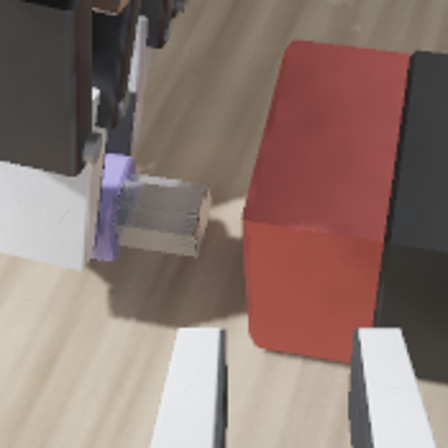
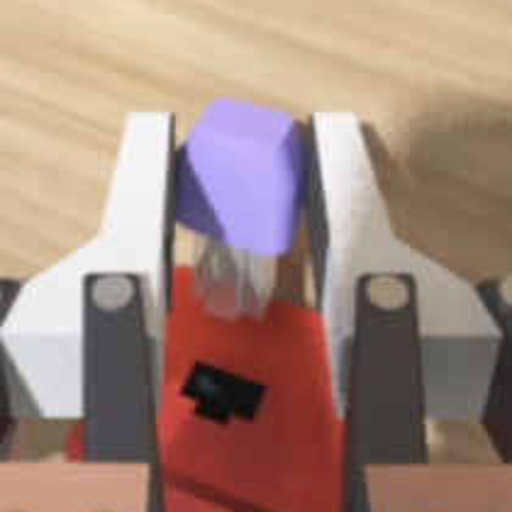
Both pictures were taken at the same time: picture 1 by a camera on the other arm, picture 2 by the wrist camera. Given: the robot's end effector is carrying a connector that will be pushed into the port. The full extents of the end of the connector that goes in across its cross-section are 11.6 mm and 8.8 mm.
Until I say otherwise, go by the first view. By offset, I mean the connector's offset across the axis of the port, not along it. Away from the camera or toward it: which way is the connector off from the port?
away
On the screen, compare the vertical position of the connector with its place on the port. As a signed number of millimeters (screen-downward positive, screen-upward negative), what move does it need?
-6.9 mm
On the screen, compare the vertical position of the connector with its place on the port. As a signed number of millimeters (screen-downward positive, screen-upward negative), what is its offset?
+6.9 mm
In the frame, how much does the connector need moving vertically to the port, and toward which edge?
6.9 mm, toward the top edge
